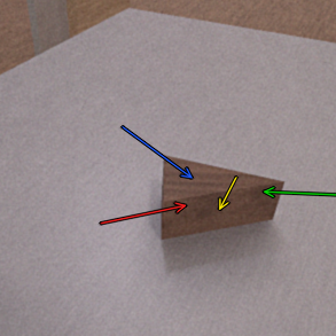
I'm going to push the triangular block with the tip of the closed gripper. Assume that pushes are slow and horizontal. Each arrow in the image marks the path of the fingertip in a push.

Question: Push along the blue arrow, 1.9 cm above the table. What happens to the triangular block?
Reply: It slides, and turns counterclockwise by about 15° (seen from above).
